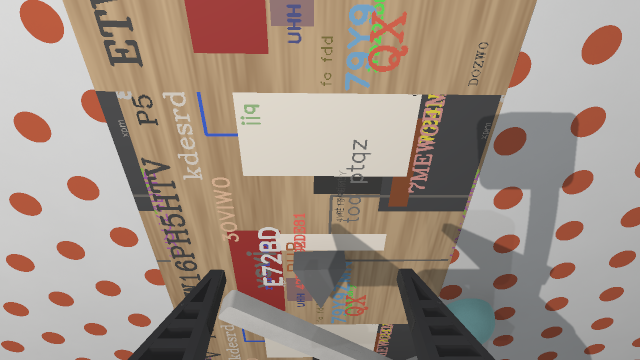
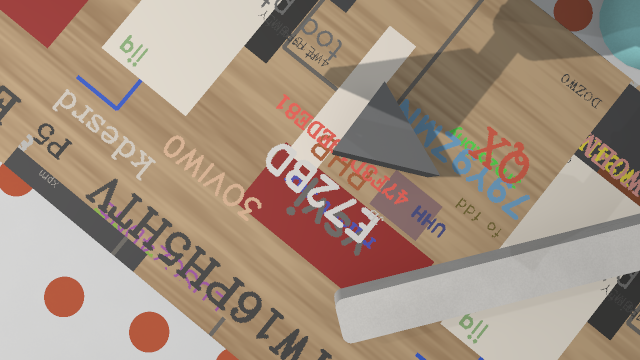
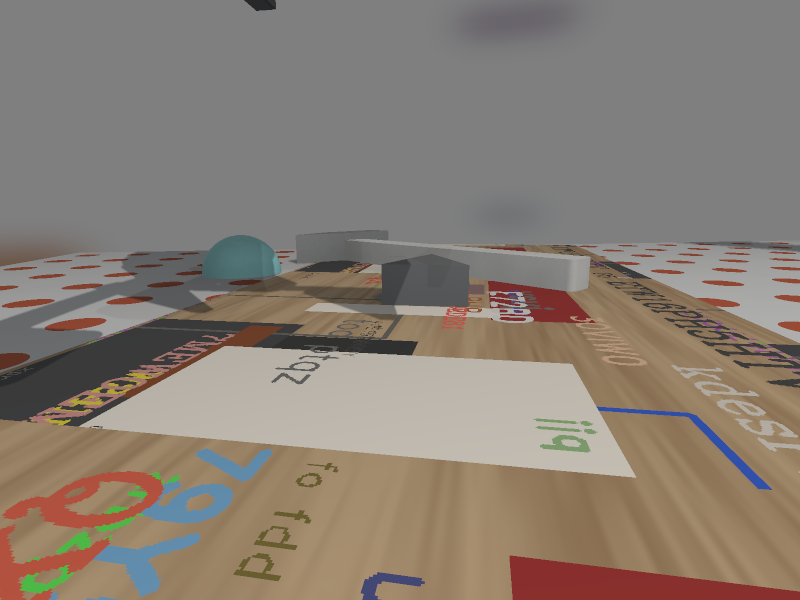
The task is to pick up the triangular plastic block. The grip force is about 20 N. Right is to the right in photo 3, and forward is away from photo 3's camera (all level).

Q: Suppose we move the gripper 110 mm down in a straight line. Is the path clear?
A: No
